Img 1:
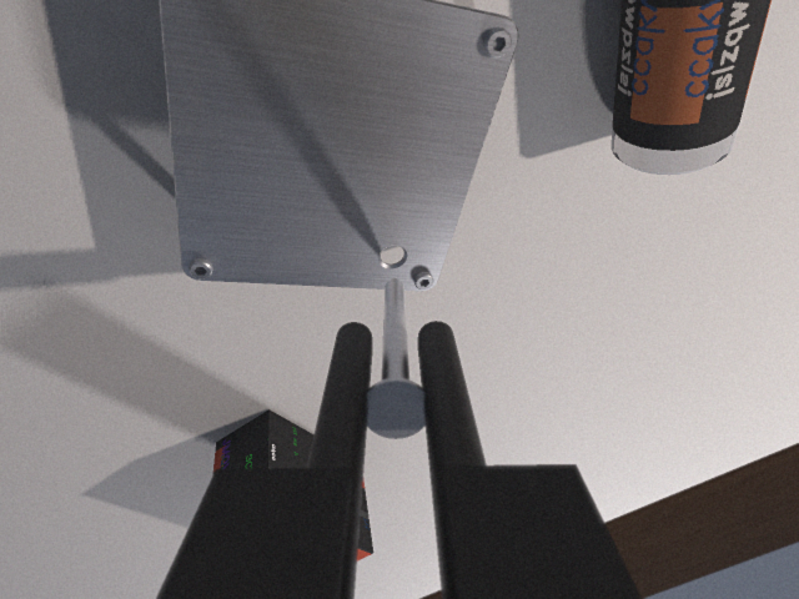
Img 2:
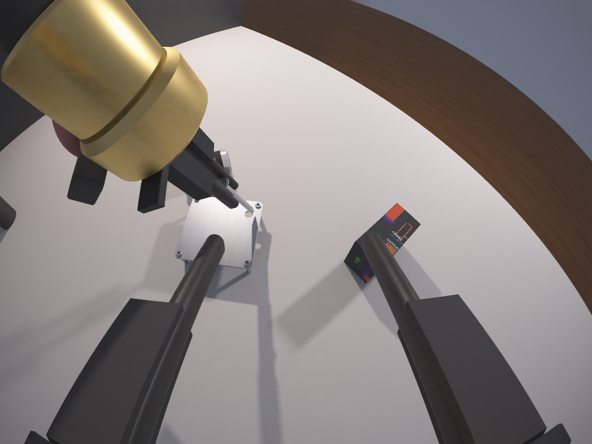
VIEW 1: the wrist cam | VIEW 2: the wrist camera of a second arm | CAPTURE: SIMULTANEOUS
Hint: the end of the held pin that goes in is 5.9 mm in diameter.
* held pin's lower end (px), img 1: (394, 277)
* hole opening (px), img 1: (392, 257)
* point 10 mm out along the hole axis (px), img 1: (398, 277)
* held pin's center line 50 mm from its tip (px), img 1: (395, 356)
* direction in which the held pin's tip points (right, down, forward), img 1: [-0.01, -0.39, 0.92]
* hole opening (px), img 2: (248, 214)
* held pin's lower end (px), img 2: (254, 212)
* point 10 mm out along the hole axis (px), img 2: (247, 208)
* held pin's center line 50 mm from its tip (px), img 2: (232, 193)
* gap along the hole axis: 3 mm
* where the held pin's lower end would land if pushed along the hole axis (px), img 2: (254, 213)
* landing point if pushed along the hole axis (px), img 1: (393, 272)
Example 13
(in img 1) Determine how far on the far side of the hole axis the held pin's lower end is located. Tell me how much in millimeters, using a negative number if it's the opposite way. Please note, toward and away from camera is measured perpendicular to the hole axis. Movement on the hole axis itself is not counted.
6
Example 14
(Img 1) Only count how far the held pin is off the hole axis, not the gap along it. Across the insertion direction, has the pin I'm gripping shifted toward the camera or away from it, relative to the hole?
It has shifted away from the camera.
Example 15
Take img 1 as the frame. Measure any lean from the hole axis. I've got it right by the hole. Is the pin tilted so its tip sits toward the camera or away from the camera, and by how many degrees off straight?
Tip away from the camera, 21°
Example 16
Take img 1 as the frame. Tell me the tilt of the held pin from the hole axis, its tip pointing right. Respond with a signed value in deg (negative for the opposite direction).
5
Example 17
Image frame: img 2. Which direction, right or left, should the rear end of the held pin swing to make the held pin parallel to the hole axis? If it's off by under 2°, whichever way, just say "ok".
right
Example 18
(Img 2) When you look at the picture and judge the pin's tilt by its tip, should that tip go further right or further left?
The tip should go further left.
